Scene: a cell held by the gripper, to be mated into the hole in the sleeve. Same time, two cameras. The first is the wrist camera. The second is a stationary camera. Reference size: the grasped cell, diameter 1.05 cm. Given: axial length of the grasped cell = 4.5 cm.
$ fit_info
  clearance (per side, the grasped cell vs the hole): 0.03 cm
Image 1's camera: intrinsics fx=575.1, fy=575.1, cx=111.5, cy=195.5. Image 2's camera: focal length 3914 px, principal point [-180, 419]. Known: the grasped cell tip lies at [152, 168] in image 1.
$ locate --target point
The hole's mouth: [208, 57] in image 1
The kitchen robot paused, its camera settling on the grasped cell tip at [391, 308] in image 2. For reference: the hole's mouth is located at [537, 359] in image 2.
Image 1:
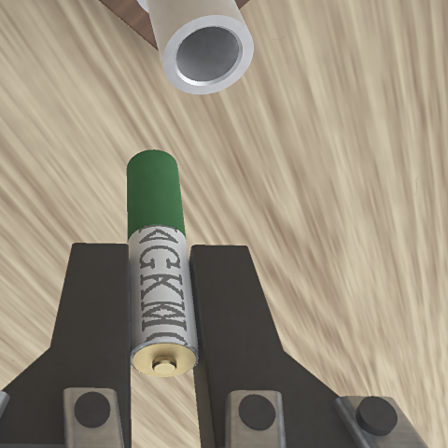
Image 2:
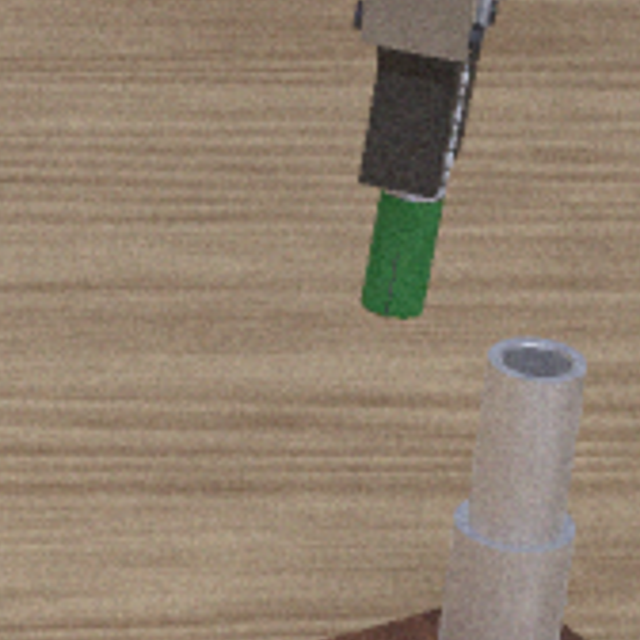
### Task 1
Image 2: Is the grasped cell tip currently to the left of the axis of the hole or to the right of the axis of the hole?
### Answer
Left
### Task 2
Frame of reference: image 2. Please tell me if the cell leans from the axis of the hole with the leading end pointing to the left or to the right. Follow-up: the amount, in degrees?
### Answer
3.4 degrees left
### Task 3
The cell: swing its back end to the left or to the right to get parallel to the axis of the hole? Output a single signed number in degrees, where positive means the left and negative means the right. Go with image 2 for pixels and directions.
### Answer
3.4
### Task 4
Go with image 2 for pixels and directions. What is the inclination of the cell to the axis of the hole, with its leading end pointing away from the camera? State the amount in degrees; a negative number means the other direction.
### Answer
-5.3
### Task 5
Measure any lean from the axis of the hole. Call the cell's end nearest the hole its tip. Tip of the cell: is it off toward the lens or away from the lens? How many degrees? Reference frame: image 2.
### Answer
Toward the lens, 5.3°
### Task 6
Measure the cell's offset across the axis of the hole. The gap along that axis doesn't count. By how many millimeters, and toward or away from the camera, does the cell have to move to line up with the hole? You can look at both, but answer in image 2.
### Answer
11.0 mm toward the camera.
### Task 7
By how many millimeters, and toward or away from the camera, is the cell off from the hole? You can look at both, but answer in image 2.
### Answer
11.0 mm away from the camera.
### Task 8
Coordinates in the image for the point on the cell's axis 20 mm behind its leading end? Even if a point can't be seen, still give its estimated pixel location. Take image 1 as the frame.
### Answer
[156, 241]
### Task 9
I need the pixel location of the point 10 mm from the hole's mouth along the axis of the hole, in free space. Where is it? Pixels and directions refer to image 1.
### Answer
[220, 91]
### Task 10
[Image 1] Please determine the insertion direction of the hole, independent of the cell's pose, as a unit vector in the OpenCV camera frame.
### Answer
[-0.09, -0.72, 0.69]
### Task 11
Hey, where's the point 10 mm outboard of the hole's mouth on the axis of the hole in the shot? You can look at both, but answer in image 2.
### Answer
[545, 304]
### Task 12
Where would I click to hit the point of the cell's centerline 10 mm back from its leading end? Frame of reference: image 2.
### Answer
[401, 252]
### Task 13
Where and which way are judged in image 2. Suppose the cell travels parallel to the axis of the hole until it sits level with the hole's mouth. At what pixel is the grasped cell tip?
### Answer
[390, 311]
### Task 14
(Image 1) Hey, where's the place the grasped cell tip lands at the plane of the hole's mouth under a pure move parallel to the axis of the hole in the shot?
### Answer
[151, 166]
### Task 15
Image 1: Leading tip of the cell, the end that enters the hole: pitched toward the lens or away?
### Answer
Away
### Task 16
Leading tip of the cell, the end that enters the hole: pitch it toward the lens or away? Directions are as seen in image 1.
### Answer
Toward the lens
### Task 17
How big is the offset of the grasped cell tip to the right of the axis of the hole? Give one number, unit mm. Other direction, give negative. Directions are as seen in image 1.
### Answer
-15.4
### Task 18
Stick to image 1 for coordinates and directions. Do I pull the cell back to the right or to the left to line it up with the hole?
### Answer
right
